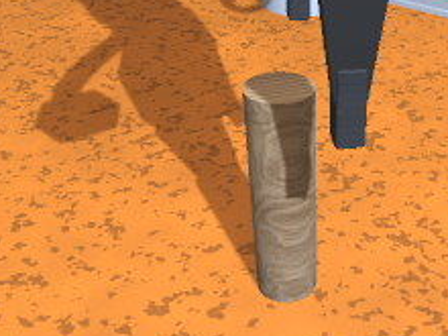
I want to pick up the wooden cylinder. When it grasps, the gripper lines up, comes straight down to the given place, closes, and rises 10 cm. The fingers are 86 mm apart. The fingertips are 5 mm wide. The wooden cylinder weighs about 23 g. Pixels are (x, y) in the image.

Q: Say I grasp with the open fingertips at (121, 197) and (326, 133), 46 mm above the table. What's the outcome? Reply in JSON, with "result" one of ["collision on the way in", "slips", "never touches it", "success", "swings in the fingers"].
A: {"result": "never touches it"}
